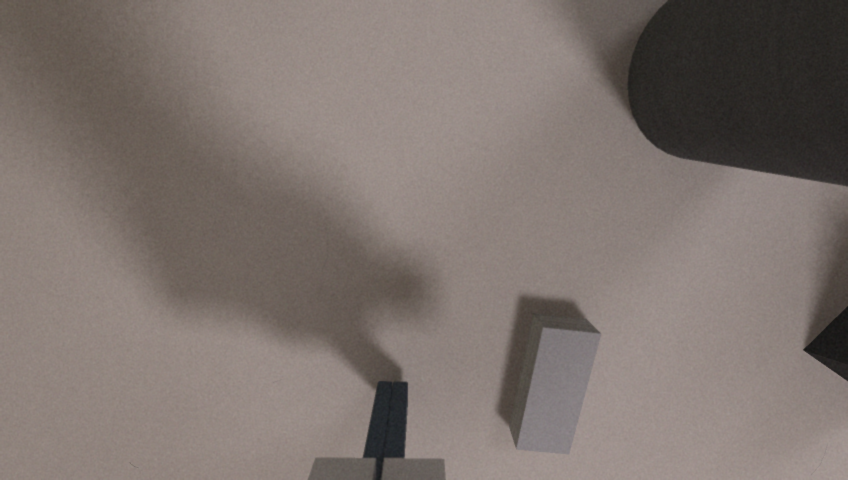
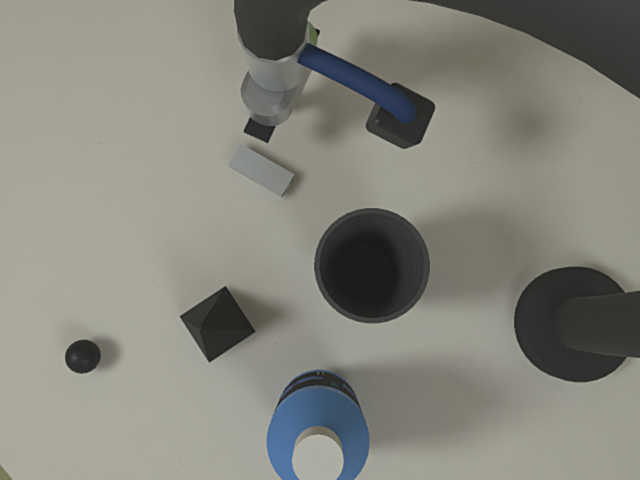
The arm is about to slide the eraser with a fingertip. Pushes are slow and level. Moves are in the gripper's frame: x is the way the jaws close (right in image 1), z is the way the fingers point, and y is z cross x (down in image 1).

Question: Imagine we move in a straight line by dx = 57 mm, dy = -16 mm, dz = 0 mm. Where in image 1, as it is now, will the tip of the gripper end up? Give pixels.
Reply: (547, 357)

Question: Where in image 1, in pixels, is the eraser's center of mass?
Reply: (551, 384)

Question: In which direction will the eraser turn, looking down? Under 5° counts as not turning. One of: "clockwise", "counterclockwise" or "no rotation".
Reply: clockwise

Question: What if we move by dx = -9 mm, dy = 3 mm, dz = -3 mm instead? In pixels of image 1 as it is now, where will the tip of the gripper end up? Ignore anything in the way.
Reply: (368, 405)

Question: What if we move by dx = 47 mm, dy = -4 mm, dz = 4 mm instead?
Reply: (516, 378)
